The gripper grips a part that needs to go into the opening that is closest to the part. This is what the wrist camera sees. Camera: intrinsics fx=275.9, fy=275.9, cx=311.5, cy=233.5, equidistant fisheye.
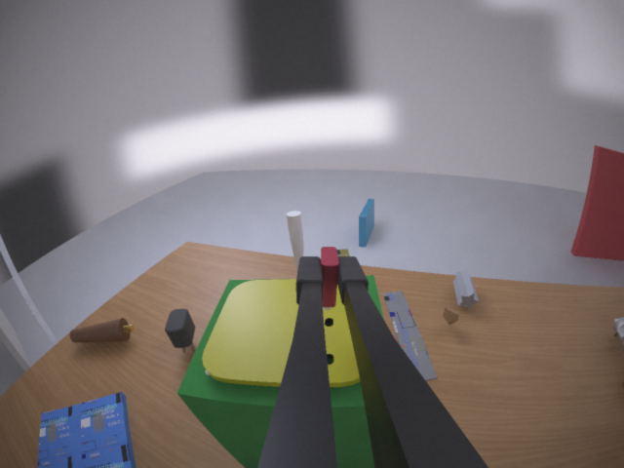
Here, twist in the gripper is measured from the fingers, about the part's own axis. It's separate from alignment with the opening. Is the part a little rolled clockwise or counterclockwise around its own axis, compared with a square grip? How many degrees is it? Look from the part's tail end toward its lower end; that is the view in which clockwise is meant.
Can't tell exactly from this view: probably between 23° clockwise and 7° counterclockwise. A closer look or another angle would help.

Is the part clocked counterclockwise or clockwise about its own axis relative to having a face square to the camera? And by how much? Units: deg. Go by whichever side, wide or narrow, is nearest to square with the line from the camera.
Hard to tell from this view: probably between 17° clockwise and 14° counterclockwise. A closer look or another angle would help.

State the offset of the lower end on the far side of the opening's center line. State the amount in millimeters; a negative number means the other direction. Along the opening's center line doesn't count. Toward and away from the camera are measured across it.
-5

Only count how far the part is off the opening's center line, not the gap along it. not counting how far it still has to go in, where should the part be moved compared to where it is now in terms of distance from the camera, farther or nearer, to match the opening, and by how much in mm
farther, 5 mm

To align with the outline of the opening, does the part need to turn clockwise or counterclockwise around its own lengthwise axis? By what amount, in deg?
Unclear from this view: somewhere between 23° clockwise and 7° counterclockwise. A closer look or another angle would help.

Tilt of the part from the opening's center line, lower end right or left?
Left

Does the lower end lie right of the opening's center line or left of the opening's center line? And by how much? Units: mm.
0 mm

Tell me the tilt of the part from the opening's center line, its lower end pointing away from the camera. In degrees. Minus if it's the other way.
2
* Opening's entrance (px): [329, 322]
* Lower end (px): [327, 306]
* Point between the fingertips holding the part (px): [328, 267]
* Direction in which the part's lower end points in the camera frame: [0.00, 0.88, 0.47]
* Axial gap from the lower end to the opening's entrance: 15 mm
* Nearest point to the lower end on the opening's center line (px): [327, 299]
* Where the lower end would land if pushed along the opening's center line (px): [328, 329]
